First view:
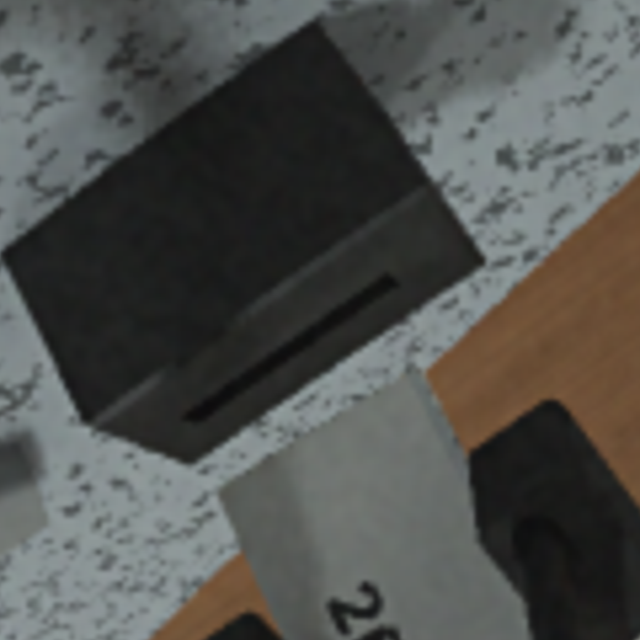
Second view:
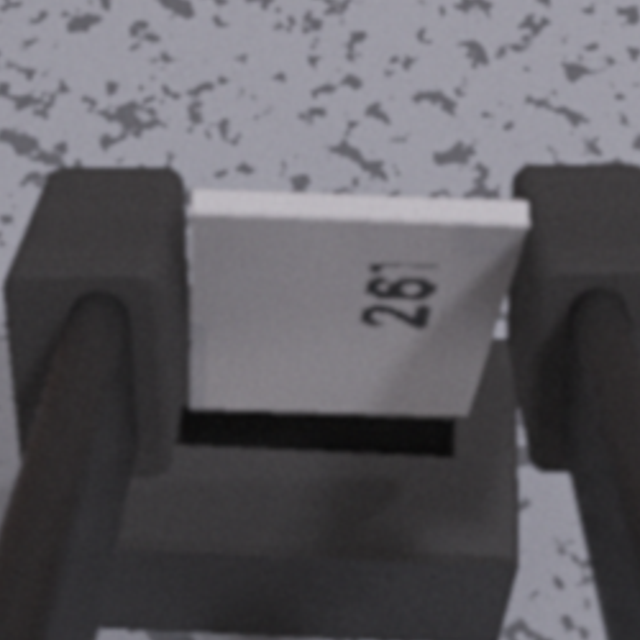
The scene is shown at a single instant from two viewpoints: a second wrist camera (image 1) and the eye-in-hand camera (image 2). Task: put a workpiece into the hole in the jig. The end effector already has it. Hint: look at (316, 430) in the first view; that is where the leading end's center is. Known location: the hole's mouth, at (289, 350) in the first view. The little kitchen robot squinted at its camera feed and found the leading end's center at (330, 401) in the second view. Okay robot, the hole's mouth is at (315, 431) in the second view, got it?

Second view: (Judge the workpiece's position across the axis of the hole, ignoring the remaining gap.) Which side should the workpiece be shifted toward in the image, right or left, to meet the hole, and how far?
Left, 1.3 mm
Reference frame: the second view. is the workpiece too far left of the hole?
no
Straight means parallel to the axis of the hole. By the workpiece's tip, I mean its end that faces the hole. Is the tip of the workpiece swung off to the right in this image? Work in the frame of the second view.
No.
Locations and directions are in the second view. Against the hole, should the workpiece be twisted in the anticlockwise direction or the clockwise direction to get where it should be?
clockwise
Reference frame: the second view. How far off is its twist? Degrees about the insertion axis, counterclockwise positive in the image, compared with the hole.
+3
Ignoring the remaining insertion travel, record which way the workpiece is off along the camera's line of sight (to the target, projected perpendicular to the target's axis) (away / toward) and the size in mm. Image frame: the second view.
Toward, 1.5 mm
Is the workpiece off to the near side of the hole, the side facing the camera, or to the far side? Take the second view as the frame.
near
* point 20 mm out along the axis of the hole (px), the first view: (384, 513)
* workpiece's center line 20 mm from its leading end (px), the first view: (403, 609)
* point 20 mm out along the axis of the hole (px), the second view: (313, 328)
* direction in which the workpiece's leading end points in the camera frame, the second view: [-0.09, 0.51, 0.86]
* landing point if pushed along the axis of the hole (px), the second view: (330, 446)
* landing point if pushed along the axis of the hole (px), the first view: (272, 354)
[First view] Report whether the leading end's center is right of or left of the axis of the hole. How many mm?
left, 1.7 mm
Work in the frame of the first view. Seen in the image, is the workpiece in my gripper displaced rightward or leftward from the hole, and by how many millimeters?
Leftward, 1.7 mm
